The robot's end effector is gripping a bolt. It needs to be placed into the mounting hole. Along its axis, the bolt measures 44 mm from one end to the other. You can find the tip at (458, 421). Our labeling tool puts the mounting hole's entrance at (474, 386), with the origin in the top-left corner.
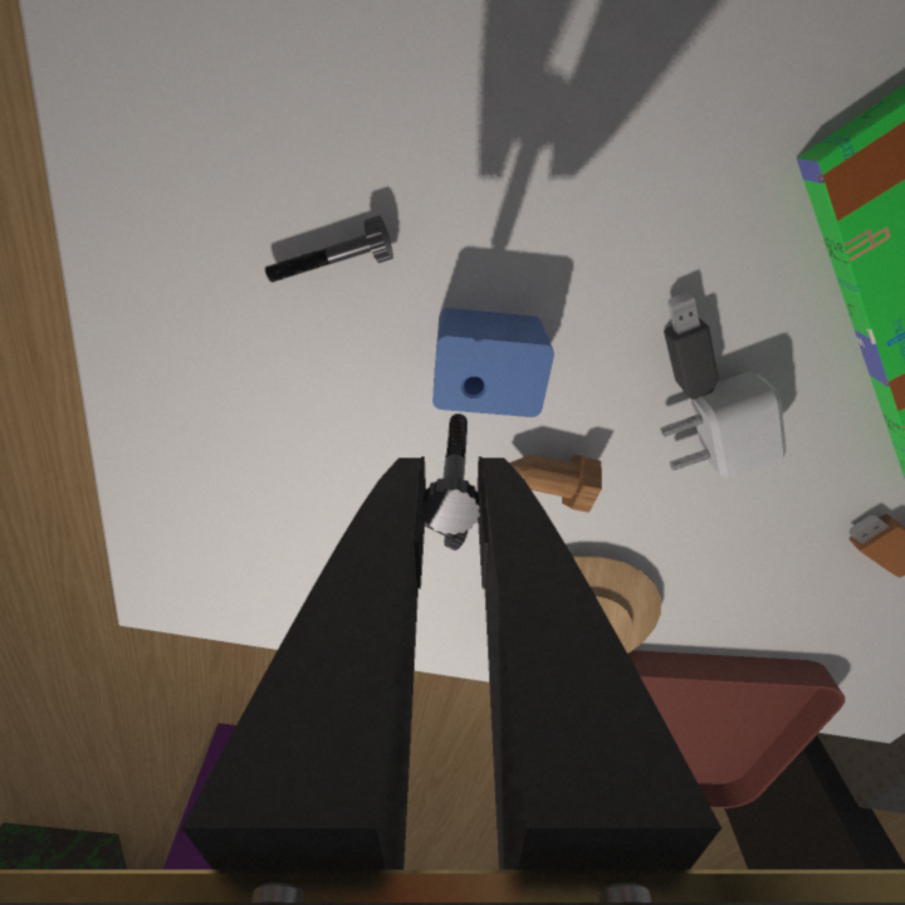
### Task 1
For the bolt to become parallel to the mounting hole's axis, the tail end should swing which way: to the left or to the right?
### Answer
right
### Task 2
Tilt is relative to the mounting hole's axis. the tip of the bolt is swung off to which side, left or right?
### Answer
right
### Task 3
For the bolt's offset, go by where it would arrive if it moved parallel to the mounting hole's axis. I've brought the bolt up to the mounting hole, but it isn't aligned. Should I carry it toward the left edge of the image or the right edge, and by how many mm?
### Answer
The right edge, 5.7 mm
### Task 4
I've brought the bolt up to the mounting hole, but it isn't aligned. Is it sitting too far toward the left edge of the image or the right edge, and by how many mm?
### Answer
The left edge, 5.7 mm
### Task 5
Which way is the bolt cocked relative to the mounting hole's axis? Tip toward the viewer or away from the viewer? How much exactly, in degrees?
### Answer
0°
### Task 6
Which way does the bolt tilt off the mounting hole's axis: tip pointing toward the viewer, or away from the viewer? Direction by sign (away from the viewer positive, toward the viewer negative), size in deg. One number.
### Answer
0
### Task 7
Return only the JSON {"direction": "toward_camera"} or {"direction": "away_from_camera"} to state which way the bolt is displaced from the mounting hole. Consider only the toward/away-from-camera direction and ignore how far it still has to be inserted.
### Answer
{"direction": "toward_camera"}
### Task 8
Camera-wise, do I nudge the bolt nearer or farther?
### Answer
farther
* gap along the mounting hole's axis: 0.0251 m
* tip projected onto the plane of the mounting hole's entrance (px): (457, 385)
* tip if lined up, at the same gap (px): (476, 422)
